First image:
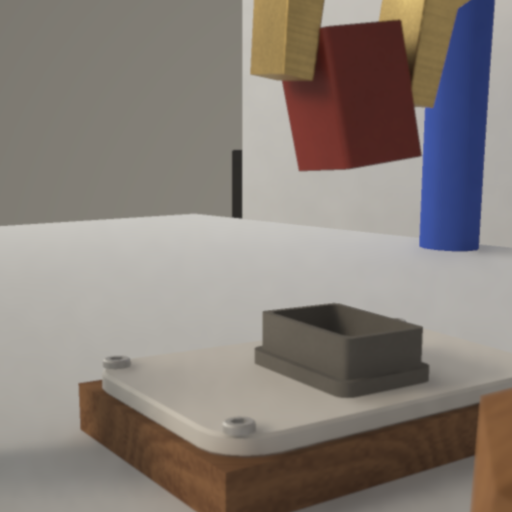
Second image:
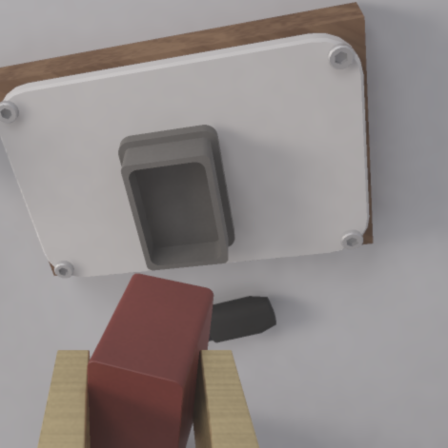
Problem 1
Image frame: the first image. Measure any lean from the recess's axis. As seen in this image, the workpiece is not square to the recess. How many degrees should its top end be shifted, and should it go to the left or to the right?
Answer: 11 degrees, to the right
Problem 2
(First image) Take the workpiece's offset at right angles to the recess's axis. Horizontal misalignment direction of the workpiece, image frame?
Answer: right
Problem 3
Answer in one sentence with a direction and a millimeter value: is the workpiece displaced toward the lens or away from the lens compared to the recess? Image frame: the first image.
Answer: It is displaced 5.6 mm toward the lens.
